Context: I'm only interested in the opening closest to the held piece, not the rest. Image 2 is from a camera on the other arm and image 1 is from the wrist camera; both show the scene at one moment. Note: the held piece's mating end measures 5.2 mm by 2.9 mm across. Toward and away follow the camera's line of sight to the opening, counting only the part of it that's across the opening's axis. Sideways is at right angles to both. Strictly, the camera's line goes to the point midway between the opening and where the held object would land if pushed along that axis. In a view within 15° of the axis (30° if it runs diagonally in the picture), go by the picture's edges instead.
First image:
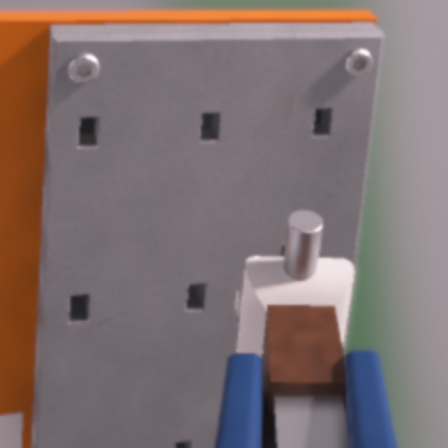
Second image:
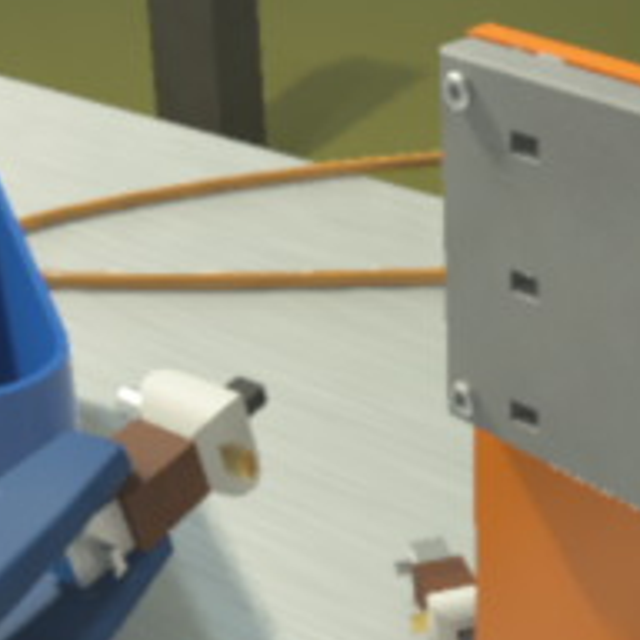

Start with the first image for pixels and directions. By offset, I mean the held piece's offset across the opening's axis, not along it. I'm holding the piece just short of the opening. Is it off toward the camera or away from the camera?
It's off toward the camera.
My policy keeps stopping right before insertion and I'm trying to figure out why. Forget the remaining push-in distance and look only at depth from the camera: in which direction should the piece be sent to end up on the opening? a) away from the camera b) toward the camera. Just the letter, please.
a
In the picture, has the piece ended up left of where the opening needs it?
No
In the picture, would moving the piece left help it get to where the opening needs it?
Yes
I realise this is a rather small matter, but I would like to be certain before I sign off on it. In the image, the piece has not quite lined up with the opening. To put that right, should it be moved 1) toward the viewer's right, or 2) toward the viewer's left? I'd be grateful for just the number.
2
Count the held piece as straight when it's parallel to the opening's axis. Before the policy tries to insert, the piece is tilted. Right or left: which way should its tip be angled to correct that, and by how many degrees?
Left, 14 degrees
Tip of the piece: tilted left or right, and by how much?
Right by 14°
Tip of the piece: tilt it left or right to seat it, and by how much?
Left by 14°
